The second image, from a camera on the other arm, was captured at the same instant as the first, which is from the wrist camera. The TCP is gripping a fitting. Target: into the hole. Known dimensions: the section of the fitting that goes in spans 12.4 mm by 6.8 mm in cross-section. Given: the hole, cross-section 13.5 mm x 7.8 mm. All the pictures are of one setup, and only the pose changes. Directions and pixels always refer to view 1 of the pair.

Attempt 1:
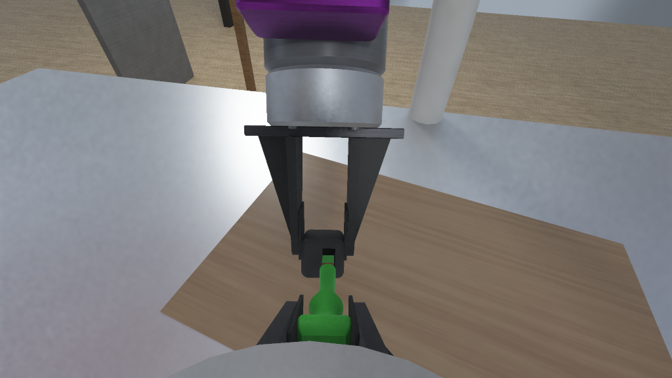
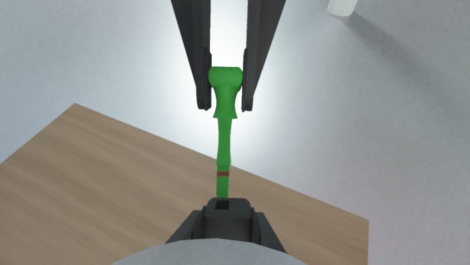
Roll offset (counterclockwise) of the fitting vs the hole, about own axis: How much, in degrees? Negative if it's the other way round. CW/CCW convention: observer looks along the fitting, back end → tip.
0

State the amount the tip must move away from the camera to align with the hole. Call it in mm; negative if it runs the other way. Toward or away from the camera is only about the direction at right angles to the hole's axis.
0

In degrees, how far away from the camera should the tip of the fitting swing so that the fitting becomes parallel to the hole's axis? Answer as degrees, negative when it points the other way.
0

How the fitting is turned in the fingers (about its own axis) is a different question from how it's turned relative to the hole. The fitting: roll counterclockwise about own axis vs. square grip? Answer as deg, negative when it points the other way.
0

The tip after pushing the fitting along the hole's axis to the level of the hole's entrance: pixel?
[328, 259]

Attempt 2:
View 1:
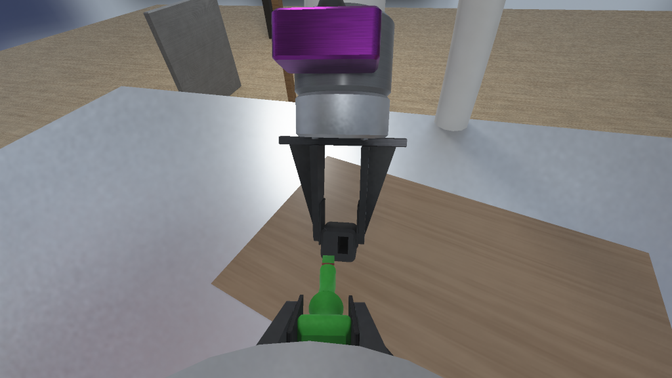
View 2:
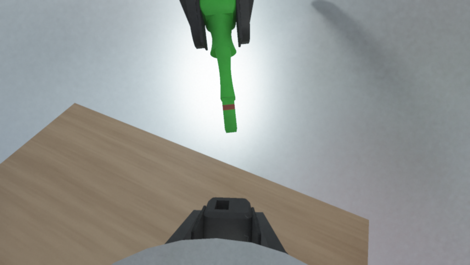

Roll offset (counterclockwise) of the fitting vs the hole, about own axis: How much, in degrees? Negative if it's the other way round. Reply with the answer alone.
0

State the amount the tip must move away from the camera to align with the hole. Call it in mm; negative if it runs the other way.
+2

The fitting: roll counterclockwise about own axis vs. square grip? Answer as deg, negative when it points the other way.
0

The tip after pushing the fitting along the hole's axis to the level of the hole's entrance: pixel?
[337, 240]

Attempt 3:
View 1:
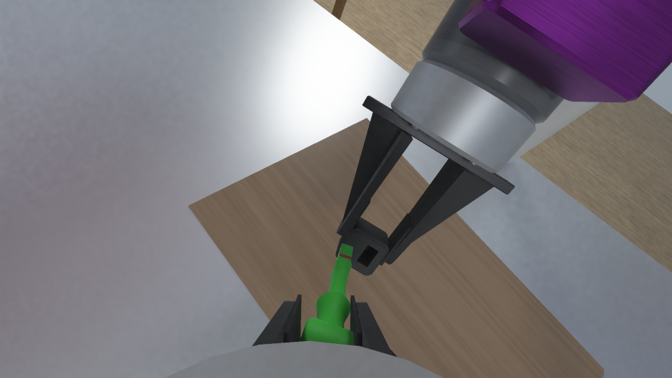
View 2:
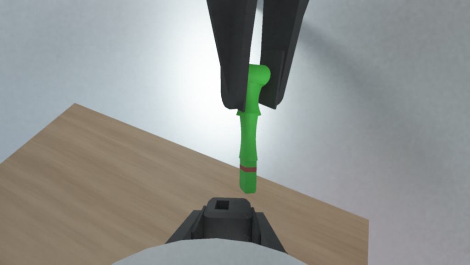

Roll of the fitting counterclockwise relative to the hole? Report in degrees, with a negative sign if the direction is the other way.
+13

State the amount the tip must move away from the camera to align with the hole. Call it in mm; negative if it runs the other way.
+5

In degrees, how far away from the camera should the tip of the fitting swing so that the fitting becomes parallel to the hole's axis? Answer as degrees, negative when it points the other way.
+2

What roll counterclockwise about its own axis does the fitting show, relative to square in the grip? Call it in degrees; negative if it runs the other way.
-16

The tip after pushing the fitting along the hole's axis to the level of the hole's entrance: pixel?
[346, 245]

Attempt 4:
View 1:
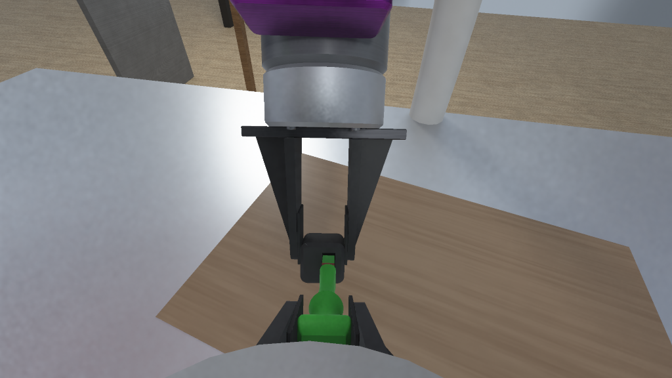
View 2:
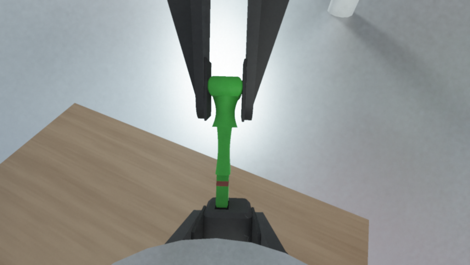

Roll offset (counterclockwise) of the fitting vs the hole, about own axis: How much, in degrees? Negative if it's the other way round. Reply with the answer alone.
0

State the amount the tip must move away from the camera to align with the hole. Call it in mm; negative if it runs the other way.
0

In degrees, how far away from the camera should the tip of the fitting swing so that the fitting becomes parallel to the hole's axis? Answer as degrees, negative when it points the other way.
0

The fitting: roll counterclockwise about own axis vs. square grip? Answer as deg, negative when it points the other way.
0

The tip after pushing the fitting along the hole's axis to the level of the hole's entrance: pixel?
[328, 263]

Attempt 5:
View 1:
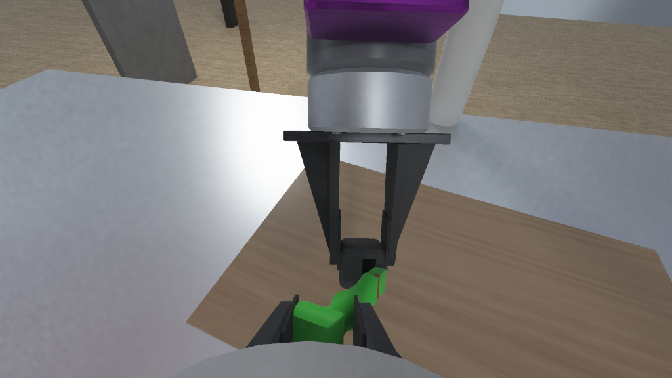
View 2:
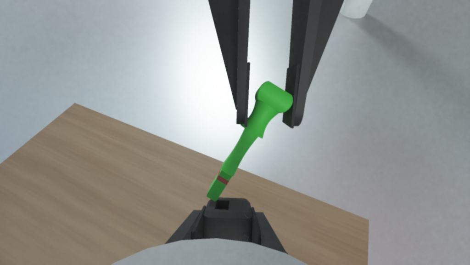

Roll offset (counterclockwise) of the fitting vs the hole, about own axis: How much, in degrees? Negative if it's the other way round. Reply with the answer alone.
0

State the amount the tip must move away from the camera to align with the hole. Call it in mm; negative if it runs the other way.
-5

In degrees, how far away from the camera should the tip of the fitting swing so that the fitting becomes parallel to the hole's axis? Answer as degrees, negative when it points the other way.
-16

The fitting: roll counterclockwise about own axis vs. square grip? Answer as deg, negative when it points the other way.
-2

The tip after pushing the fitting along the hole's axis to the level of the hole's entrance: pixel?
[379, 273]

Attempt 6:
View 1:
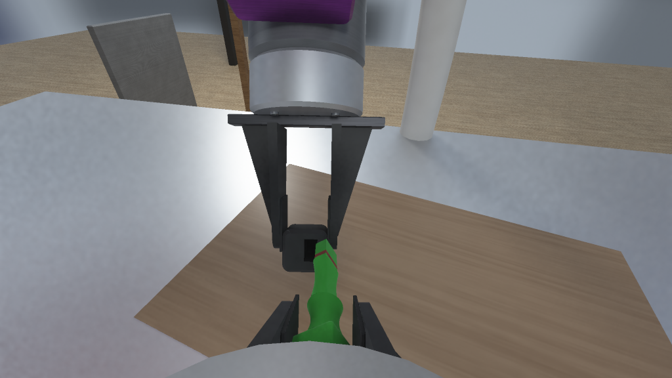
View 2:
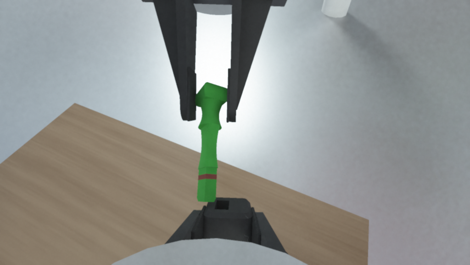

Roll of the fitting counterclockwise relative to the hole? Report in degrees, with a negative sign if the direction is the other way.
+30

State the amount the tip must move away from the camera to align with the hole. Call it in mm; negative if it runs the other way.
+4

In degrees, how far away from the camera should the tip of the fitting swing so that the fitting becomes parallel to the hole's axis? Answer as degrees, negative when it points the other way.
+19

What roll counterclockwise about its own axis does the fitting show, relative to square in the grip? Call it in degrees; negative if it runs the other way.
+30

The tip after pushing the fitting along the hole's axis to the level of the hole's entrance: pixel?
[326, 246]
